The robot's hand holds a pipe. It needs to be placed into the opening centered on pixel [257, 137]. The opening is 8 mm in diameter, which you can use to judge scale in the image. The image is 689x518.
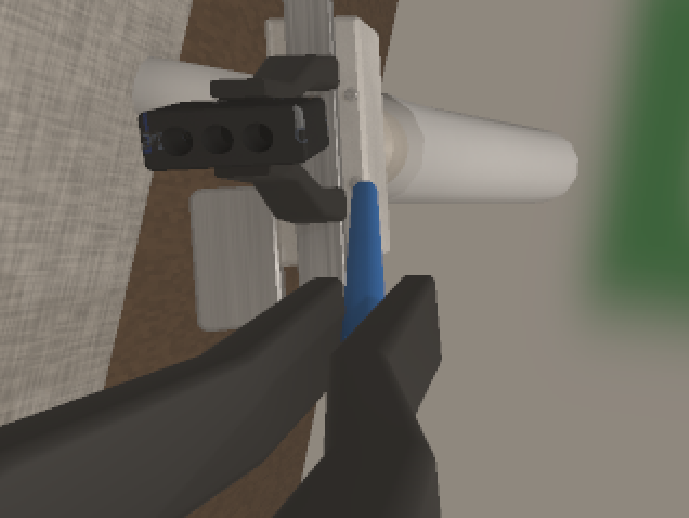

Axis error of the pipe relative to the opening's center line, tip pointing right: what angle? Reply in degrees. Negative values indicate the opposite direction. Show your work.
Tip at (364, 192)
50 mm back along its center line: (364, 237)
If it were straight, that would be at (316, 242)
The difference has a component of 47.4 px right
At about 4.94 px/mm, that's 47.4 / 4.94 = 9.6 mm
Its rear end leans asin(9.6 / 50) = 11° that way, so its tip points left
Final answer: -11
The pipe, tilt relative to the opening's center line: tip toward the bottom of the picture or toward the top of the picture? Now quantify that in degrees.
0°
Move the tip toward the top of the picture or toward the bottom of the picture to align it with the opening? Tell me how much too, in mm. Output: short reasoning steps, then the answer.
Tip at (364, 192), opening at (257, 137)
Gap along the axis ≈ 7.3 mm
Pushed straight in, it lands at (370, 186)
Its miss has a component of 52.0 px toward the bottom of the picture
Scale that way ≈ 3.63 px/mm
Offset = 52.0 / 3.63 = 14.3 mm
Final answer: 14.3 mm up
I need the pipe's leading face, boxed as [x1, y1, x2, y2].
[352, 180, 377, 204]
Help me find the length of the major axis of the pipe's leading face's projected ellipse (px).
26
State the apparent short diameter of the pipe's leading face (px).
23
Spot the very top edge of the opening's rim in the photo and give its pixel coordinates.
(256, 122)
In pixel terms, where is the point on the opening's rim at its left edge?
(241, 138)
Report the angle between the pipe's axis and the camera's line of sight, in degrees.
11
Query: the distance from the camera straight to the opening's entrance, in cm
25.3 cm
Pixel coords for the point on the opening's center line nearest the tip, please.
(248, 141)
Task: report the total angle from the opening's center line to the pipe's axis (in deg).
11
